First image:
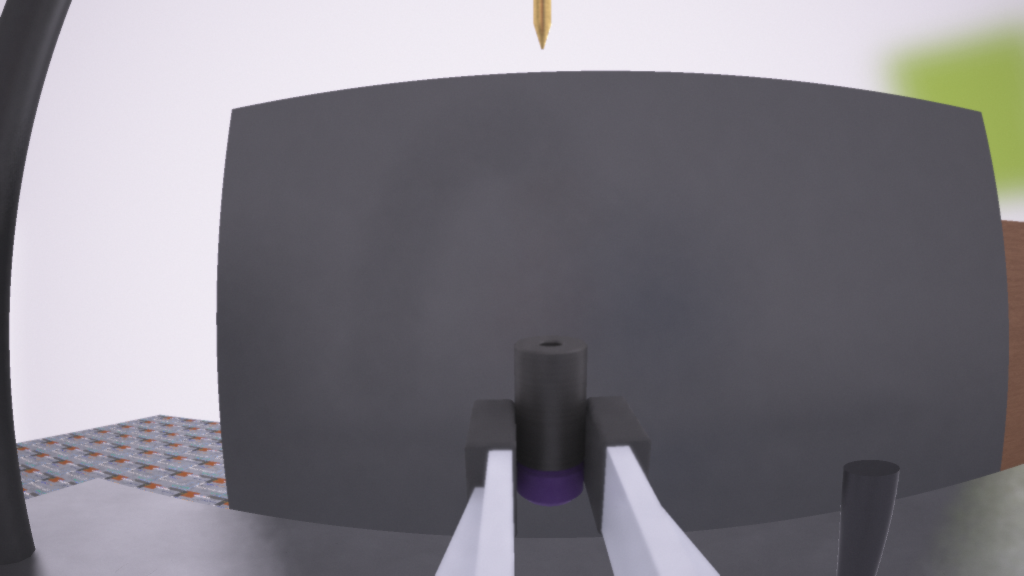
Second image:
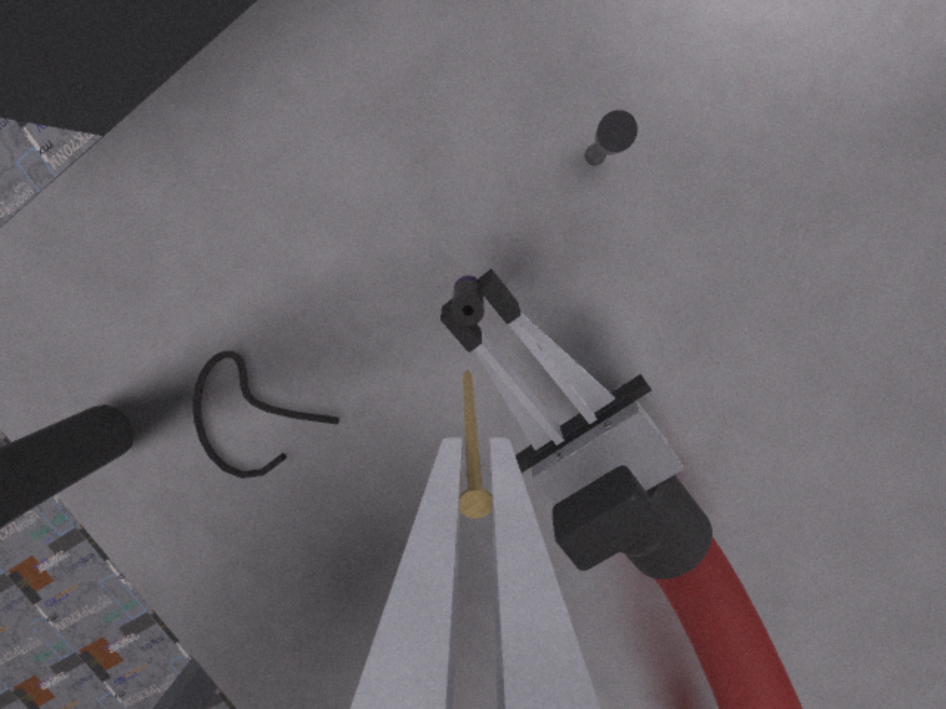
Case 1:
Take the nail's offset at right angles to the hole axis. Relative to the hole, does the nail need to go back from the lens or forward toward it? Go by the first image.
Back from the lens, 1.3 mm.
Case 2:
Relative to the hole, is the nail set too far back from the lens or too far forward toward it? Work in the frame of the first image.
Too far forward toward the lens, 1.3 mm.
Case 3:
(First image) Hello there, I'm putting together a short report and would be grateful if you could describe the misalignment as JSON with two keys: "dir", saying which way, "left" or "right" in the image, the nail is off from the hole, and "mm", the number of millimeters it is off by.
{"dir": "left", "mm": 0.9}
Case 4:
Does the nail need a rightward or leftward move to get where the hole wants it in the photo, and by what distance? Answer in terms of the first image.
Rightward, 0.9 mm
